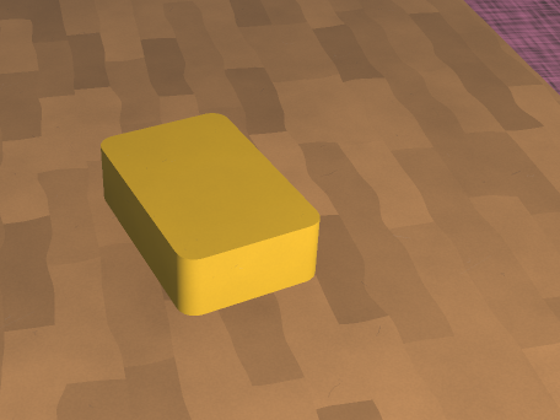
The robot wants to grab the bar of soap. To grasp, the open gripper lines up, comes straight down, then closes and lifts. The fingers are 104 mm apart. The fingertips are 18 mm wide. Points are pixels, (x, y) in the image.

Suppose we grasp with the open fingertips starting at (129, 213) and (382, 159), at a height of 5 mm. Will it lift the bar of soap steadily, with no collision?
No.
